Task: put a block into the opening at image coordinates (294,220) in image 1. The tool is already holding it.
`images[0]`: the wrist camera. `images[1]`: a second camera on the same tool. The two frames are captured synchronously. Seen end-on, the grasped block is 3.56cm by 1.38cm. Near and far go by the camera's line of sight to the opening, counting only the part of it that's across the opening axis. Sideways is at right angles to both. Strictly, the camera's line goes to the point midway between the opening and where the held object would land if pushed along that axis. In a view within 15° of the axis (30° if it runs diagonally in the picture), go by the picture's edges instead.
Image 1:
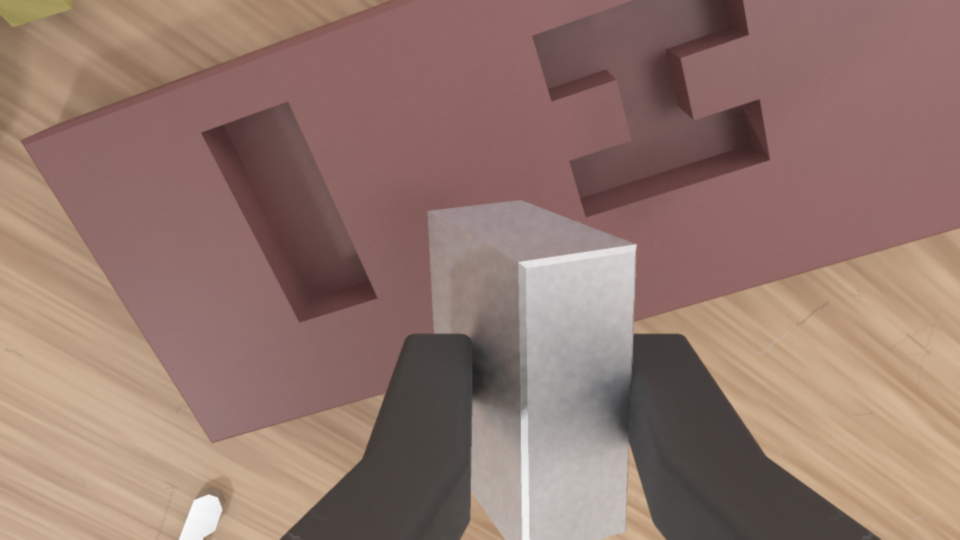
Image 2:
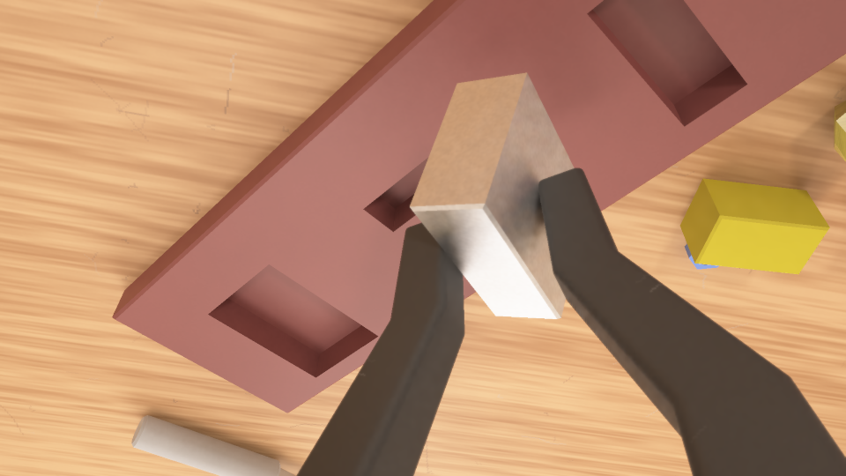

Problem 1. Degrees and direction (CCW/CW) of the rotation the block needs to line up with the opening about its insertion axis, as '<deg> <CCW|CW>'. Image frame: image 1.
18.8 CCW
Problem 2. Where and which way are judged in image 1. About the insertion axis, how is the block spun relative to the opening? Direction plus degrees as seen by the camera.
CW 18.8°
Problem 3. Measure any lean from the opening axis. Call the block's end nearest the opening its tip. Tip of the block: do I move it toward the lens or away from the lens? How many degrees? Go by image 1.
Toward the lens, 16.3°
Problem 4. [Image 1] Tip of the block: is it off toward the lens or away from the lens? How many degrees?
Away from the lens, 16.3°
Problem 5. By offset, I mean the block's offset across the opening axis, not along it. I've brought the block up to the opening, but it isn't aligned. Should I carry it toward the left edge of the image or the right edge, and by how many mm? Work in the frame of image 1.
The left edge, 32.1 mm
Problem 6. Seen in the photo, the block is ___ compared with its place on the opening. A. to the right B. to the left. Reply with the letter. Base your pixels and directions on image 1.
A
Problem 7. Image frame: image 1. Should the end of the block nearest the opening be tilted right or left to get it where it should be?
right
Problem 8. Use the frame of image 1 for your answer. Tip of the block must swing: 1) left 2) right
2
